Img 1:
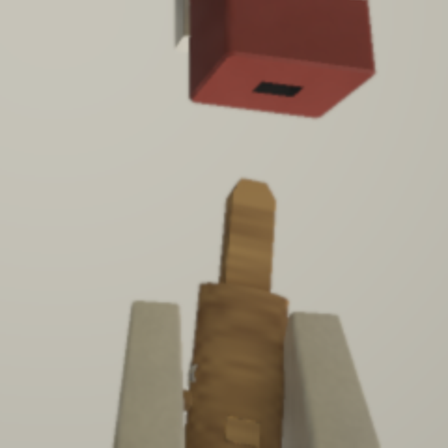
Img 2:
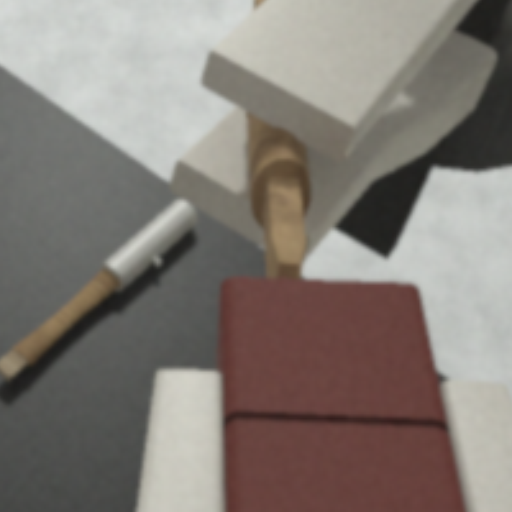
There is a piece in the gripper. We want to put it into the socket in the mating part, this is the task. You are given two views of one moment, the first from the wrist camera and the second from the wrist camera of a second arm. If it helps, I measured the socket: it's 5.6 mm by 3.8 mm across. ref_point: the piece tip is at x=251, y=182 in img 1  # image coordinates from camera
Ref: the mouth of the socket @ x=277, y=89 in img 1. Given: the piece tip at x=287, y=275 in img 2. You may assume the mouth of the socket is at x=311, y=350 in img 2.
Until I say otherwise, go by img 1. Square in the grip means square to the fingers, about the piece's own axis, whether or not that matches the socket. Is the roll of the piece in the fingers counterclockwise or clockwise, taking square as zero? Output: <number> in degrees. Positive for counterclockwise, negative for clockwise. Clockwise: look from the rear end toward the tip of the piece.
-9
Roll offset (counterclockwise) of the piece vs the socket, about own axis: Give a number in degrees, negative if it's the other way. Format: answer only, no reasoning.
3
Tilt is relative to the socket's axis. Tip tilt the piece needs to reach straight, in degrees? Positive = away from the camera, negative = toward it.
-3°
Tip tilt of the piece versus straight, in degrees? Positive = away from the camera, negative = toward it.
+3°
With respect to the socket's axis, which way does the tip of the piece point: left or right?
right
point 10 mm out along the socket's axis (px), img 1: x=281, y=167
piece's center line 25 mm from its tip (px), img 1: x=235, y=410
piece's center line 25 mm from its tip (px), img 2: x=275, y=134
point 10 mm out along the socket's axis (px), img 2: x=303, y=266
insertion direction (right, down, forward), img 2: [-0.06, 0.55, -0.83]
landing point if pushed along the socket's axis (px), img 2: x=296, y=374
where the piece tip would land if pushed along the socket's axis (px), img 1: x=249, y=89
